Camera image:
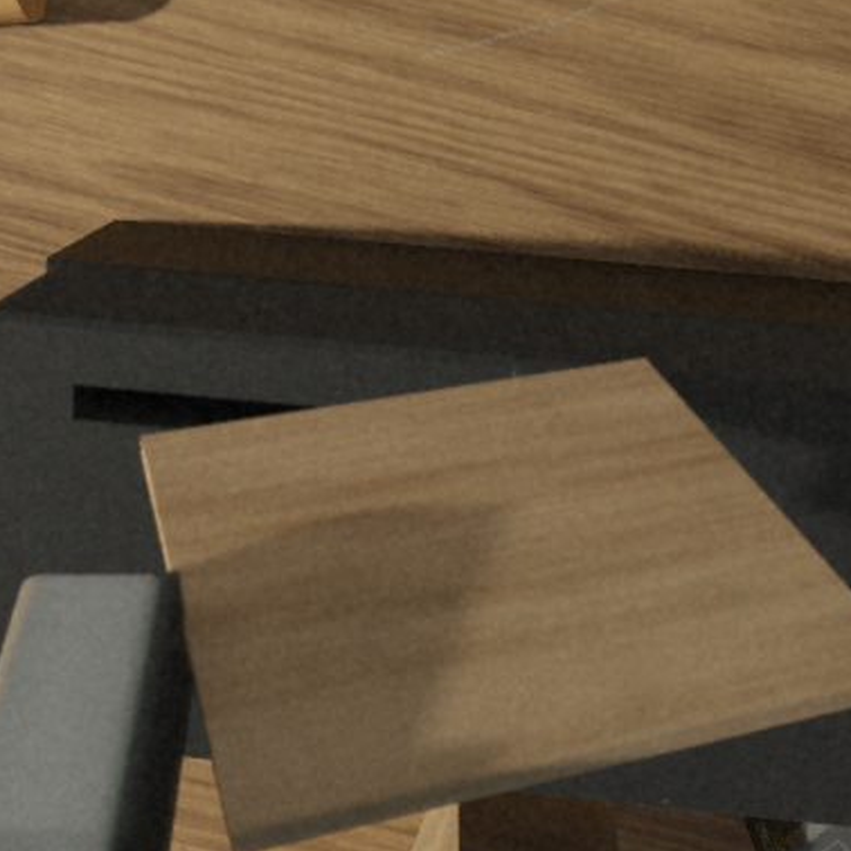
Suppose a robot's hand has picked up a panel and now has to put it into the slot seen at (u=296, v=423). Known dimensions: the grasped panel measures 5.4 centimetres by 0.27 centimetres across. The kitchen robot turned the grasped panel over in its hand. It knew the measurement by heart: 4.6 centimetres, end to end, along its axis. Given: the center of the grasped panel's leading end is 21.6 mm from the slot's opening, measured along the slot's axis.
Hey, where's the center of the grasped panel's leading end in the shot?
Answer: (404, 404)
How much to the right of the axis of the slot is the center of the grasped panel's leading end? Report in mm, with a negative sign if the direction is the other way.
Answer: 11.1
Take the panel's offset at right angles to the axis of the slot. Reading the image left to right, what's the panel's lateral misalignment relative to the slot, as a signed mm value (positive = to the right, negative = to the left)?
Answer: +11.1 mm
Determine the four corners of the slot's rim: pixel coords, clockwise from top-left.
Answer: (73, 385), (524, 426), (520, 461), (73, 419)
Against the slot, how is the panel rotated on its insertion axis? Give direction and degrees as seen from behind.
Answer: Anticlockwise 5°
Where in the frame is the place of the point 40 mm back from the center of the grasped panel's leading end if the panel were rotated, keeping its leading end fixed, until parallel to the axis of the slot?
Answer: (381, 573)
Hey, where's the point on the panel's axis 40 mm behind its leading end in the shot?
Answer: (563, 693)
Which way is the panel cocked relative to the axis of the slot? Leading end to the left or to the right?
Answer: Left
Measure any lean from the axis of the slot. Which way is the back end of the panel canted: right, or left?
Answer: It's canted right.
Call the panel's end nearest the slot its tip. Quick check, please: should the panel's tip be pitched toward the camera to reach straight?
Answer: No
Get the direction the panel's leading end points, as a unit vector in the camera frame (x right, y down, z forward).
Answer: [-0.28, -0.55, 0.78]
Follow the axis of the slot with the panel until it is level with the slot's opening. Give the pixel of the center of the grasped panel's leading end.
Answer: (412, 351)
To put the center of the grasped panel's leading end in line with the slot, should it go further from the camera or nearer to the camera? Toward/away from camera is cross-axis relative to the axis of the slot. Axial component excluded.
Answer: Further
